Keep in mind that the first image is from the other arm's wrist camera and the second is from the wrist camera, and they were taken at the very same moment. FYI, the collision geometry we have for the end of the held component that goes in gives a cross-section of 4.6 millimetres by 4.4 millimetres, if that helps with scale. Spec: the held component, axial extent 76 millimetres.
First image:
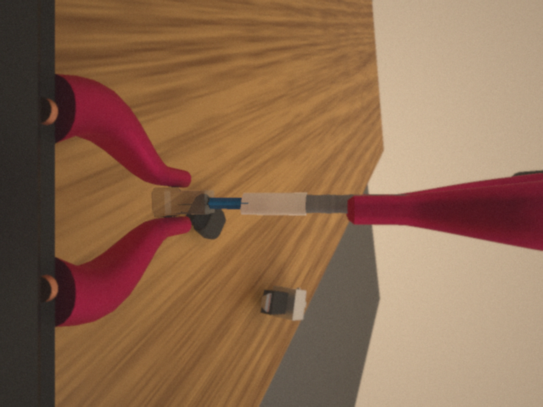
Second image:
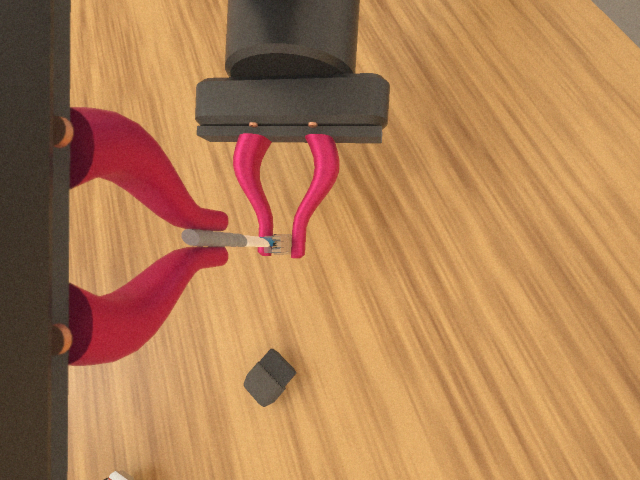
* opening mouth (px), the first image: (209, 201)
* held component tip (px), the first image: (210, 203)
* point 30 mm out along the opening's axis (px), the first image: (281, 202)
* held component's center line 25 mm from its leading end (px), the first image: (269, 203)
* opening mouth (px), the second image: (272, 244)
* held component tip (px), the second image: (271, 242)
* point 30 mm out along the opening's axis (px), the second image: (250, 245)
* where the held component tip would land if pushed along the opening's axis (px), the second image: (271, 242)
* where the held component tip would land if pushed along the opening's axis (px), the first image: (208, 203)

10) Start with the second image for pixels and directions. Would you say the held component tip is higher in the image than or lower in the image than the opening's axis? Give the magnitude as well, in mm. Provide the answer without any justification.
1 mm higher

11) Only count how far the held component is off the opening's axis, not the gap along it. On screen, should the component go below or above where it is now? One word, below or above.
below

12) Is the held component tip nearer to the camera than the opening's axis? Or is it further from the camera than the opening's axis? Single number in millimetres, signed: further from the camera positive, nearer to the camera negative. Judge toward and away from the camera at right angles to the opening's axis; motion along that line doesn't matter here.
+1

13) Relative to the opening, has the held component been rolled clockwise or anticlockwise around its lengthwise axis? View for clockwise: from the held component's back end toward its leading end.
clockwise

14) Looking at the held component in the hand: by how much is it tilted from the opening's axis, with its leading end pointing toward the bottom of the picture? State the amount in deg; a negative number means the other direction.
+1.4

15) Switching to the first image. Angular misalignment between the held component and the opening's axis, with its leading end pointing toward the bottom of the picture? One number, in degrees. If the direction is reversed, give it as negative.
-0.1
